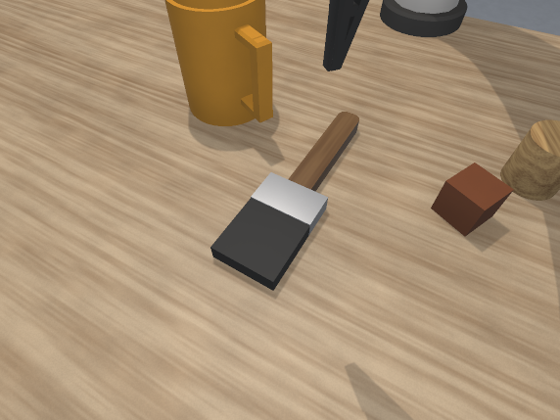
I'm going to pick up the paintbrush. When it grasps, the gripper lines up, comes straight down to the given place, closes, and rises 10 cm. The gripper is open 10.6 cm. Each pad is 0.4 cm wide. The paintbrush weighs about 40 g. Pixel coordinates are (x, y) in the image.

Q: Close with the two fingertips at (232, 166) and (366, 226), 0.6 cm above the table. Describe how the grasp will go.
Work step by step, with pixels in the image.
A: Way in: clear.
The fingers overlap it by 0.7 cm from their tips.
Width at the pads: 4.4 cm
Once gripped, the pads press on it head-on.
Weight: about 40 g
Center of mass: (294, 195), 0.1 cm horizontally from the middle of where it's gripped
The pads can hold that.
Answer: It's held firmly, and lifts cleanly.
